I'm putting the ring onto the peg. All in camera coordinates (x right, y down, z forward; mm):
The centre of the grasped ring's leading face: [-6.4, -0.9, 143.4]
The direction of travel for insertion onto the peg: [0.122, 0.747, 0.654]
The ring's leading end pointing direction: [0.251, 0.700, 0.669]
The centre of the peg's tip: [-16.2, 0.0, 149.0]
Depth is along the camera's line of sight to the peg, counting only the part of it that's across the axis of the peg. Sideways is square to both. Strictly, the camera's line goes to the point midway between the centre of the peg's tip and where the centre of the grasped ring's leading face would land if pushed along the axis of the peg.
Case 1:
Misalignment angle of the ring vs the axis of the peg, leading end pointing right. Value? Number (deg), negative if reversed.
8
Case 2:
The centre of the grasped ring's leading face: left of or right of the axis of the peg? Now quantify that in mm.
9.3 mm right
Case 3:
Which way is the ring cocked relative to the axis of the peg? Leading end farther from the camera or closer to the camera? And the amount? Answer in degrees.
1 deg farther
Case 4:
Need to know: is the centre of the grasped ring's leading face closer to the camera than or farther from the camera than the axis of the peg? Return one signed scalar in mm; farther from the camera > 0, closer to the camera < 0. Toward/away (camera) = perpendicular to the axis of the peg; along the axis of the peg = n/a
-5.6
